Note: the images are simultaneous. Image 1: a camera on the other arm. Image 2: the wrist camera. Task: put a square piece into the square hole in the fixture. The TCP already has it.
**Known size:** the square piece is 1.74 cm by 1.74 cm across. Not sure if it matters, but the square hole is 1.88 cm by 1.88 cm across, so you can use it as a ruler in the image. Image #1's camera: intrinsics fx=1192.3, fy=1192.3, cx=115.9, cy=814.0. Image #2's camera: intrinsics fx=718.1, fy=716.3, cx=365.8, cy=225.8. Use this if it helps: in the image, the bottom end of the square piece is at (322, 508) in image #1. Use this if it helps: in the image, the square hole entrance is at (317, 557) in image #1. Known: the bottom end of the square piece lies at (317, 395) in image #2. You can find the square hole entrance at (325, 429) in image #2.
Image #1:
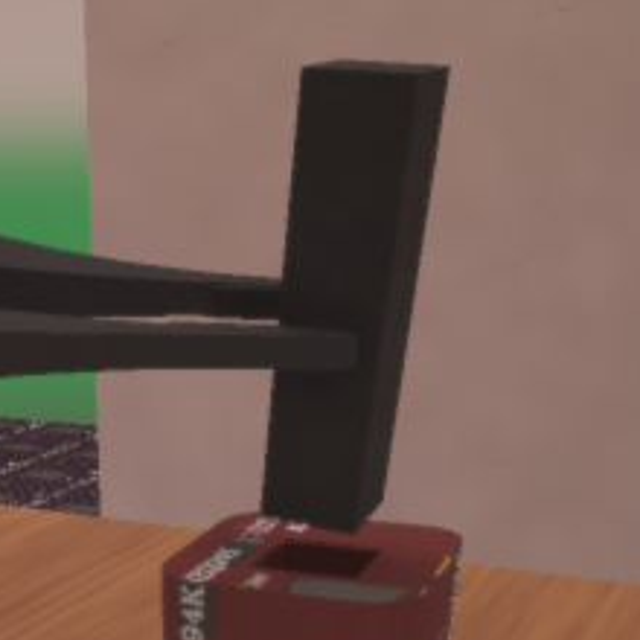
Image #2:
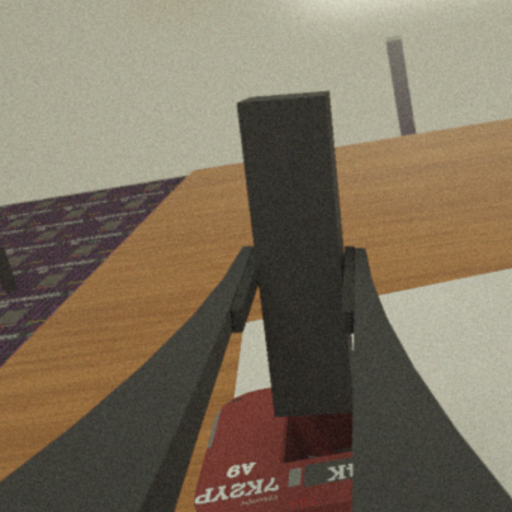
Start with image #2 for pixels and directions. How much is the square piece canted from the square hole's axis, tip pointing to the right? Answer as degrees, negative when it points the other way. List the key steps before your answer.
Tip at (317, 395)
50 mm back along its center line: (294, 181)
If it were straight, that would be at (269, 190)
The difference has a component of 26.4 px to the right
At about 4.81 px/mm, that's 26.4 / 4.81 = 5.5 mm
Its upper end leans asin(5.5 / 50) = 6° that way, so its tip points to the left
So: -6
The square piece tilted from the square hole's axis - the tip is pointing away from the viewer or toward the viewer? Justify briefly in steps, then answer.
If it were straight, the square piece would be seen about 59° from end-on
It's seen about 63° from end-on
Its upper end leans 63 - 59 = 4° away from the viewer, so its tip points toward the viewer
So: toward
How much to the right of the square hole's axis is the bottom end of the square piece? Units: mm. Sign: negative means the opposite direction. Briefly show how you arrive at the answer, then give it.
Tip at (317, 395), square hole at (325, 429)
Gap along the axis ≈ 8.9 mm
Pushed straight in, it lands at (324, 428)
Its miss has a component of 0.5 px to the left
Scale that way ≈ 4.33 px/mm
Offset = 0.5 / 4.33 = 0.1 mm
So: -0.1
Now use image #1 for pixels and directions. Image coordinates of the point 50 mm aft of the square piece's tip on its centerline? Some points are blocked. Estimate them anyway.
(360, 201)
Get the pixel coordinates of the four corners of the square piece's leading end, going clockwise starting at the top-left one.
(259, 516), (293, 484), (383, 501), (353, 535)
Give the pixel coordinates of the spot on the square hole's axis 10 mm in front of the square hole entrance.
(320, 502)
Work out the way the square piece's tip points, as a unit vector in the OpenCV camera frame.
[-0.02, 0.81, 0.59]
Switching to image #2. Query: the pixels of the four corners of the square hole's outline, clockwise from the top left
(287, 412), (363, 399), (366, 447), (282, 461)
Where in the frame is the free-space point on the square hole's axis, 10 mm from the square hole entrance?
(316, 392)
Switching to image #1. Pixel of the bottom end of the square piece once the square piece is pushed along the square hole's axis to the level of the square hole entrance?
(319, 557)
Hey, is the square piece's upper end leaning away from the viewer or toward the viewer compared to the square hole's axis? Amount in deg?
toward, 7 deg
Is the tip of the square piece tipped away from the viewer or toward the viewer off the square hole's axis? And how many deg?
away, 7 deg
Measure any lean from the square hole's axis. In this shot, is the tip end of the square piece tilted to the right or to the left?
It's tilted to the left.
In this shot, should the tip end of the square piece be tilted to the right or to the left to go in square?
It should be tilted to the right.
